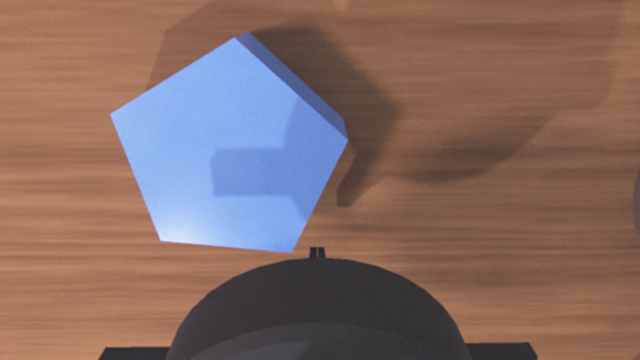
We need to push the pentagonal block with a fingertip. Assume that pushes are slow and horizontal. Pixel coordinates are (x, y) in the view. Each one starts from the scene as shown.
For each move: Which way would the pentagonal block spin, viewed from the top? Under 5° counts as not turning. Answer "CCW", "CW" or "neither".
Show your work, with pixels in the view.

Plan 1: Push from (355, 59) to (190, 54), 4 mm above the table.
Center of mass: (236, 149)
Looking along the push, its line passes 31 mm right of the center of mass.
Pushing on the right turns it counterclockwise.
Answer: CCW

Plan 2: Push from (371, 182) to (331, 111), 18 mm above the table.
Center of mass: (236, 149)
Looking along the push, its line passes 36 mm right of the center of mass.
Pushing on the right turns it counterclockwise.
Answer: CCW

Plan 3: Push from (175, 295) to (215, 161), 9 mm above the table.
Center of mass: (236, 149)
Looking along the push, its line passes 7 mm left of the center of mass.
Pushing on the left turns it clockwise.
Answer: CW

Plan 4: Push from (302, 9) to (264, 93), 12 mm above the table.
Center of mass: (236, 149)
The line of the push goes through the center of mass.
That leaves almost no lever to turn it.
Answer: neither

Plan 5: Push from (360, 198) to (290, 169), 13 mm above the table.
Center of mass: (236, 149)
Looking along the push, its line passes 1 mm right of the center of mass.
That leaves almost no lever to turn it.
Answer: neither

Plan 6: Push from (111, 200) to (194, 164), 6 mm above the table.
Center of mass: (236, 149)
Looking along the push, its line passes 1 mm right of the center of mass.
That leaves almost no lever to turn it.
Answer: neither
